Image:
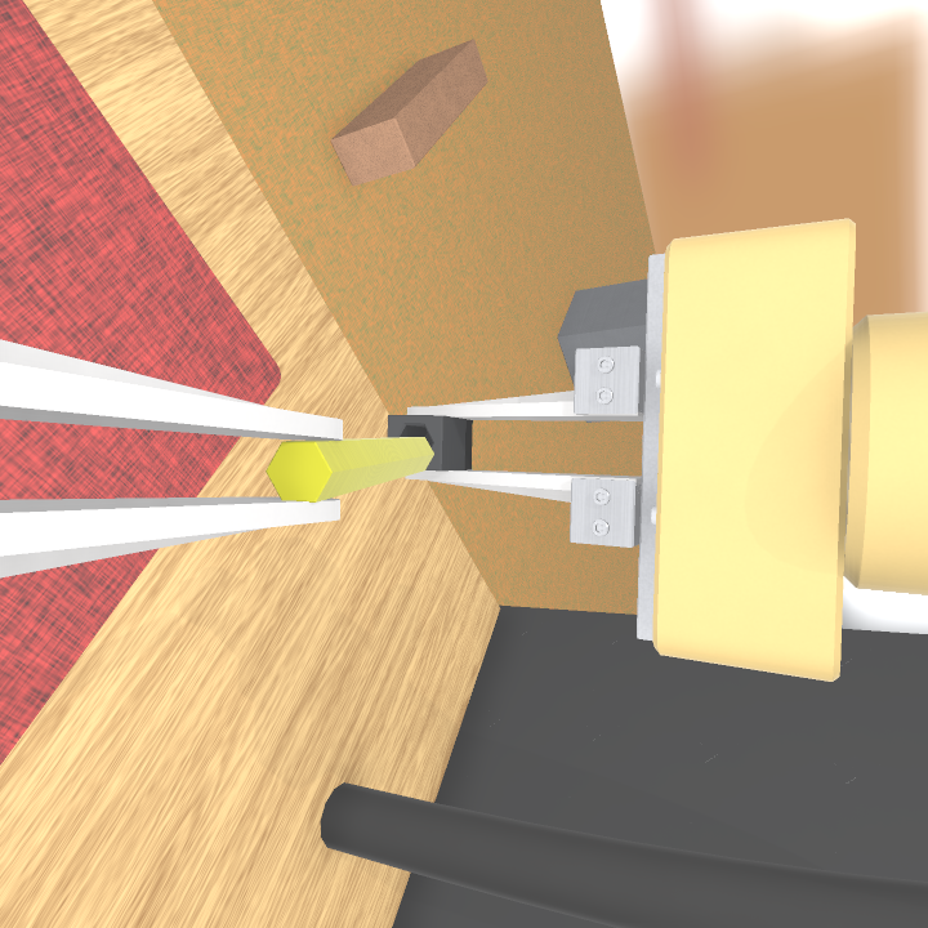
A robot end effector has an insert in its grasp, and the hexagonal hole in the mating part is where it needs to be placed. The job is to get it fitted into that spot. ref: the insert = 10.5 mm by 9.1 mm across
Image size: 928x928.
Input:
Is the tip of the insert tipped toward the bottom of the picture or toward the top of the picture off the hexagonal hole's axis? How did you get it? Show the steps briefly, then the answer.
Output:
Tip at [415, 453]
50 mm back along its center line: [363, 461]
If it were straight, that would be at [310, 451]
The difference has a component of 8.1 px toward the bottom of the picture
At about 5.0 px/mm, that's 8.1 / 5.0 = 1.6 mm
Its rear end leans asin(1.6 / 50) = 2° that way, so its tip points toward the top of the picture
Answer: up
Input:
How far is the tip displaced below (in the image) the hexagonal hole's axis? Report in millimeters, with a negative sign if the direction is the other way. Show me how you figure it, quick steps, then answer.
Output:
Tip at [415, 453], hexagonal hole at [413, 442]
Gap along the axis ≈ 12.8 mm
Pushed straight in, it lands at [434, 454]
Its miss has a component of 10.8 px toward the bottom of the picture
Scale that way ≈ 3.45 px/mm
Offset = 10.8 / 3.45 = 3.1 mm
Answer: 3.1
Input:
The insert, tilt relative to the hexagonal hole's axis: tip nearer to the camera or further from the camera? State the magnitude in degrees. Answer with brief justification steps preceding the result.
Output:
If it were straight, the insert would be seen about 25° from end-on
It's seen about 12° from end-on
Its rear end leans 25 - 12 = 13° nearer to the camera, so its tip points further from the camera
Answer: further, 13°
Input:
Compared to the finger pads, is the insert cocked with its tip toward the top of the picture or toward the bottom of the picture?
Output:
up
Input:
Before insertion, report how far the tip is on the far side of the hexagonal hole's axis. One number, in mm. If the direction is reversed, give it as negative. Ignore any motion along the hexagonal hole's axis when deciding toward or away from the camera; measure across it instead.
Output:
-6.8
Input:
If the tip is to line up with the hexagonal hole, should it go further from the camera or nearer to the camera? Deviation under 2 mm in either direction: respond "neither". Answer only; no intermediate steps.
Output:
further
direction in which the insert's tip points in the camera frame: [0.14, -0.05, 0.99]
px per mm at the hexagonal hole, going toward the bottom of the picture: 3.4
